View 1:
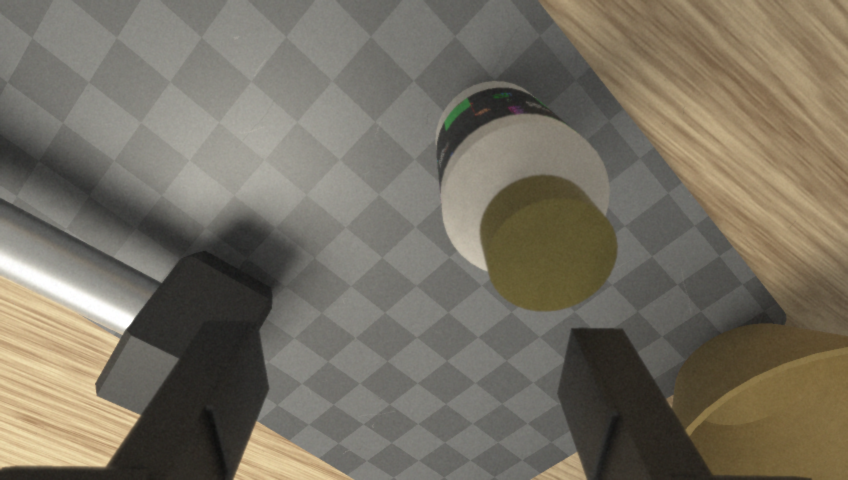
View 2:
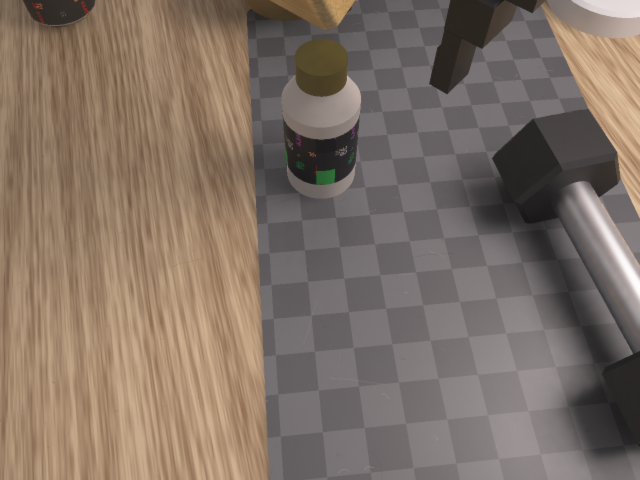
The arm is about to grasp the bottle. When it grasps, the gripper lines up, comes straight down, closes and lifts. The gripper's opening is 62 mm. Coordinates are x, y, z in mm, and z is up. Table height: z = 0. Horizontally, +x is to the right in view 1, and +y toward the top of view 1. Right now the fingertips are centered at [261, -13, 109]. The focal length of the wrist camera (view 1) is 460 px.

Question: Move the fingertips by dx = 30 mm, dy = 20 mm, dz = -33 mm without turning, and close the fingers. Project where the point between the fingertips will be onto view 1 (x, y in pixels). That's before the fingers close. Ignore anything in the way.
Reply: [534, 205]

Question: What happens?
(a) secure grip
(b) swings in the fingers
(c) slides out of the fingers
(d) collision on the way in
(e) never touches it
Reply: a

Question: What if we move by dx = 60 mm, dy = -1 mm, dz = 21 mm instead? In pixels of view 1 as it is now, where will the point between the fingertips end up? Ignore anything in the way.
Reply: [770, 449]

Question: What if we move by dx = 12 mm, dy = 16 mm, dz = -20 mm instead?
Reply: [468, 244]

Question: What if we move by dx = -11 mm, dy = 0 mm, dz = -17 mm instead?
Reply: [368, 309]

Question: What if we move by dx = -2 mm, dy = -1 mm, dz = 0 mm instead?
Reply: [407, 361]
